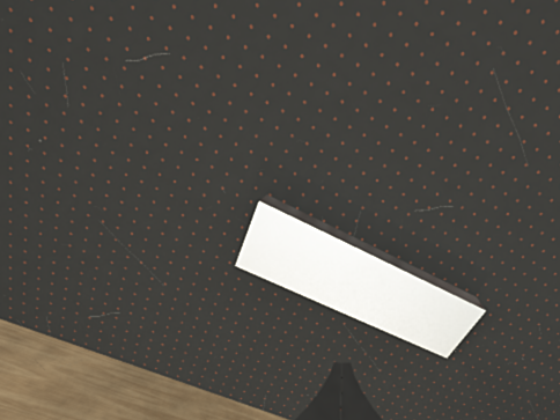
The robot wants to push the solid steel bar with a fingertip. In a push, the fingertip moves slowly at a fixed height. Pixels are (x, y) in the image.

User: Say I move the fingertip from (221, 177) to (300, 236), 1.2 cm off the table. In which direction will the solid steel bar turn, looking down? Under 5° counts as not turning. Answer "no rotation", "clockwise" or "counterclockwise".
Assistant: no rotation
